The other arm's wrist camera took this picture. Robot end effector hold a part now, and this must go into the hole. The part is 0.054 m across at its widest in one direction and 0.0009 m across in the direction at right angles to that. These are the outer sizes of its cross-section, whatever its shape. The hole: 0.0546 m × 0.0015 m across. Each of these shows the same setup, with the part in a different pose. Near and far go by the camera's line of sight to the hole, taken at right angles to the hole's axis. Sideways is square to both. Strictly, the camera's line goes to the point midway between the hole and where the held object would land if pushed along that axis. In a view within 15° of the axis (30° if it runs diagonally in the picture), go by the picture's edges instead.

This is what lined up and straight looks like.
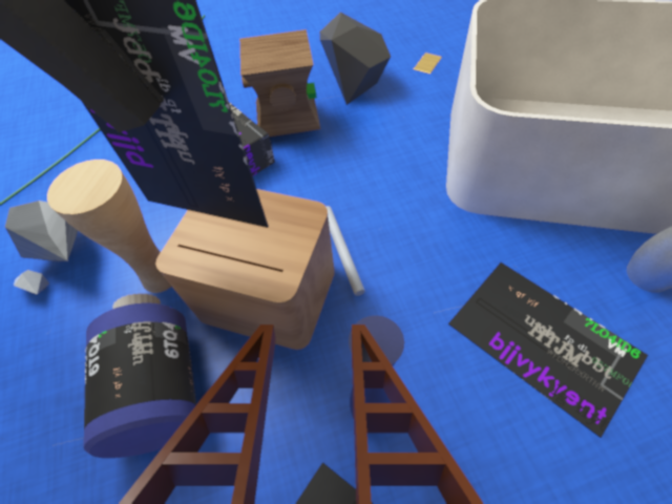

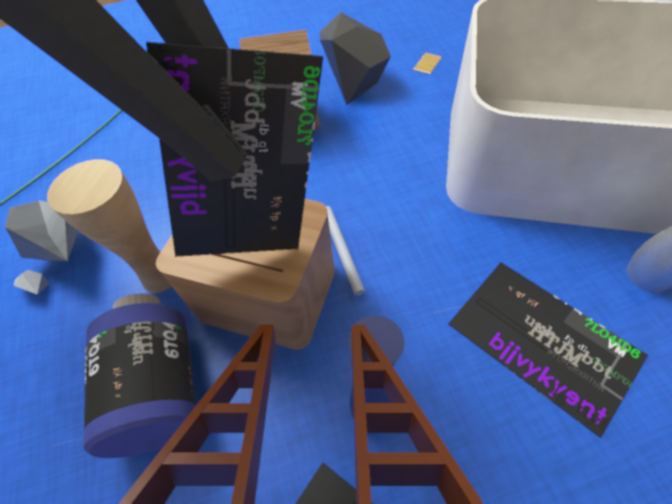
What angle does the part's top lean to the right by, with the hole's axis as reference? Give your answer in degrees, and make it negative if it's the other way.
18
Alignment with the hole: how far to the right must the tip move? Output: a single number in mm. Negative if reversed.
-5.2
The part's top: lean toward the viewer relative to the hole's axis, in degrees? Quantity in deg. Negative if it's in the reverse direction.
-7
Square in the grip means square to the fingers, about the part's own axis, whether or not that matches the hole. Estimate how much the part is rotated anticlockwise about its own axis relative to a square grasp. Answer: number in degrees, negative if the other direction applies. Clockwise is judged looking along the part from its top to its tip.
31
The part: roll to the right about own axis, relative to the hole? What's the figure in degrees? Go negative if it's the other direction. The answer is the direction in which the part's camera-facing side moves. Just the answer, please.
32
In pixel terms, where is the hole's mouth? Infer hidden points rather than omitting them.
(228, 257)
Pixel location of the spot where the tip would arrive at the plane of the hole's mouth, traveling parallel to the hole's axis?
(243, 261)

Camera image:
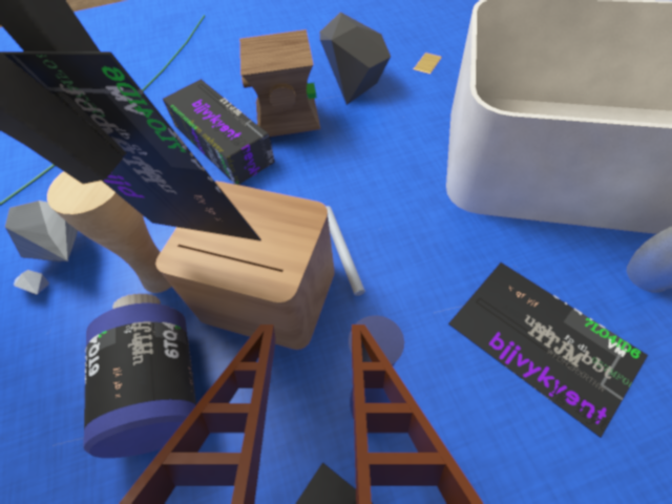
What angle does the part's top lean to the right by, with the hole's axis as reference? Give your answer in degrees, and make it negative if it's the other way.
-11
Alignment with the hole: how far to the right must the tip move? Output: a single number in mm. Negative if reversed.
4.0
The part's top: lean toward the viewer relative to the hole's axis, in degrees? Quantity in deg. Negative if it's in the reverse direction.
0
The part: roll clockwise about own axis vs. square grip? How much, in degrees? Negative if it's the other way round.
1
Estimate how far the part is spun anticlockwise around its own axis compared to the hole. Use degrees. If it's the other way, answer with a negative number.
0
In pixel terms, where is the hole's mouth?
(228, 257)
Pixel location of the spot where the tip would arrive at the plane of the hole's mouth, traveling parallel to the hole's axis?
(221, 261)

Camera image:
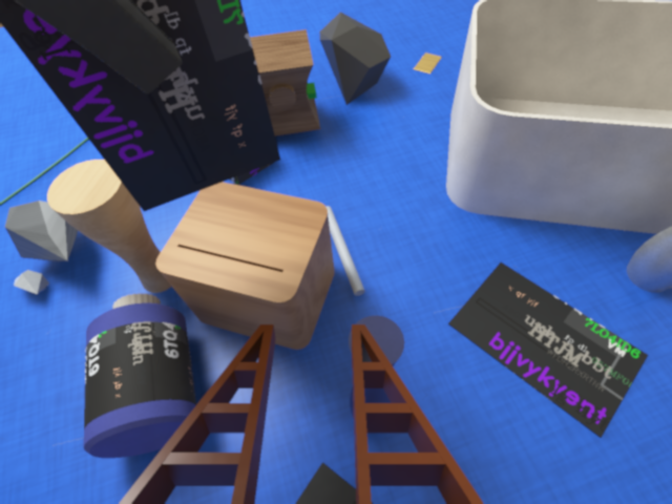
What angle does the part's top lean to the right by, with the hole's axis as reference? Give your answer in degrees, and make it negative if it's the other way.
-1
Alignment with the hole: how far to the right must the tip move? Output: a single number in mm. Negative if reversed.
-7.4
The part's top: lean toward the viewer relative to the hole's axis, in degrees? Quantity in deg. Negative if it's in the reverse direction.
1
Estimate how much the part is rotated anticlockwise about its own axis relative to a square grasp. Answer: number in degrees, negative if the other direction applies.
0
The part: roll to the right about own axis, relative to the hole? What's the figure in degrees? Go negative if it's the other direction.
42
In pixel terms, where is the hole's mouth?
(228, 257)
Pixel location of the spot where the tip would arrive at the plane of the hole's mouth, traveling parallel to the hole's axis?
(243, 251)

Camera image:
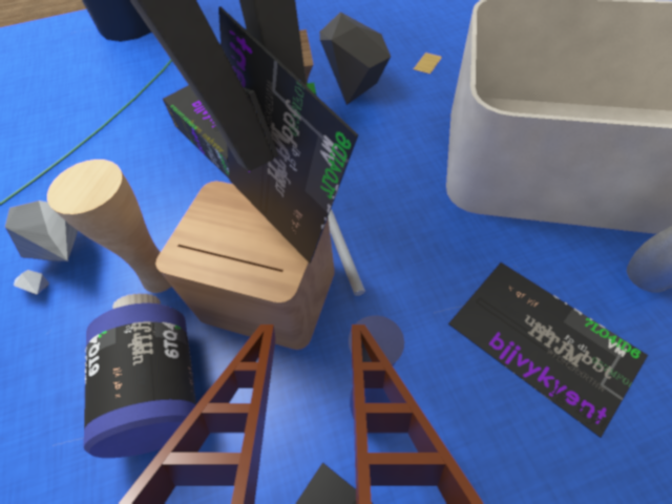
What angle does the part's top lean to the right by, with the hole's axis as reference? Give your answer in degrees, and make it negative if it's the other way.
9
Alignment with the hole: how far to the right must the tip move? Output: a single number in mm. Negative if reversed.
-23.1
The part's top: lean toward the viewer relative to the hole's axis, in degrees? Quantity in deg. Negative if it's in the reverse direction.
14
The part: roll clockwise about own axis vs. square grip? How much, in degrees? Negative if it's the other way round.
-12
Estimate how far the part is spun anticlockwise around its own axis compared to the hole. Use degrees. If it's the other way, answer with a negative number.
-27
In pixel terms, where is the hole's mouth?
(228, 257)
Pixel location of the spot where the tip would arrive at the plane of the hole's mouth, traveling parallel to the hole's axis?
(274, 238)

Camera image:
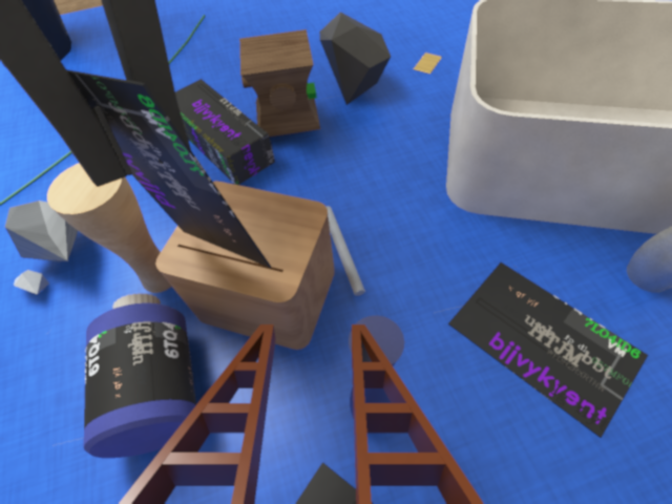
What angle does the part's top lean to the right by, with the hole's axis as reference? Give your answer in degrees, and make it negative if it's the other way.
-9
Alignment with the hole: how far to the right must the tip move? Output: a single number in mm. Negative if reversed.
-0.2
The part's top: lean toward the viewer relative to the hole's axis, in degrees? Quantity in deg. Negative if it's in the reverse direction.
-7
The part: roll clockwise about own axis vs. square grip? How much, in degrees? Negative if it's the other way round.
-20
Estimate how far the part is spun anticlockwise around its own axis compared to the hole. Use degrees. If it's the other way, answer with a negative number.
-13
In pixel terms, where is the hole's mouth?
(228, 257)
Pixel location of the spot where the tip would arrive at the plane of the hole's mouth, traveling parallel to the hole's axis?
(231, 261)
